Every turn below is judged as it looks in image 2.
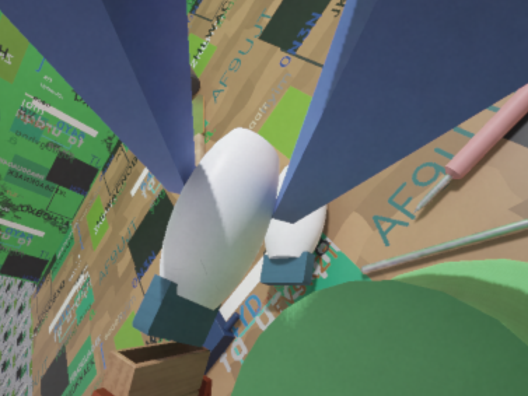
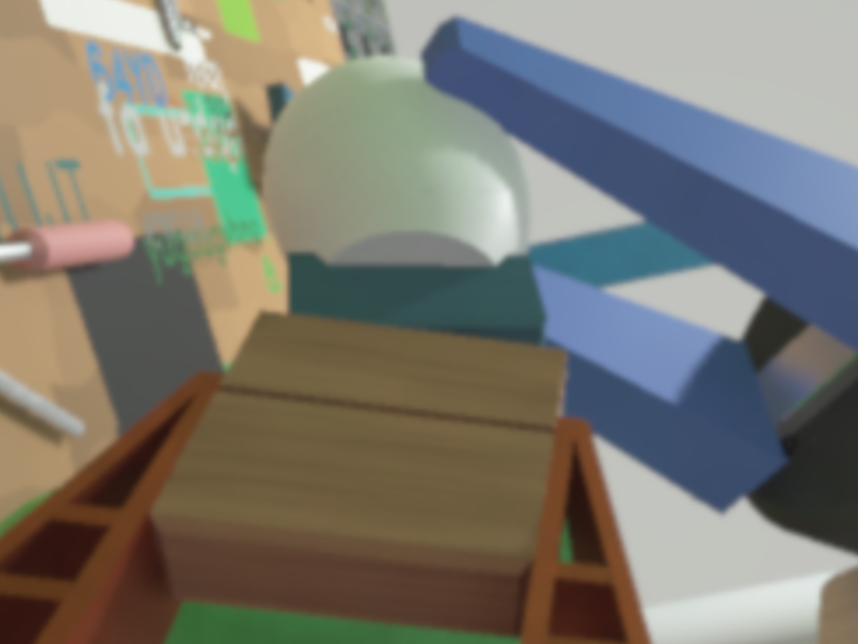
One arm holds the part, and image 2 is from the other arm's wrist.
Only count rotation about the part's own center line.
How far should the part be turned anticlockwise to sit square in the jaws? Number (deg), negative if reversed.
-29
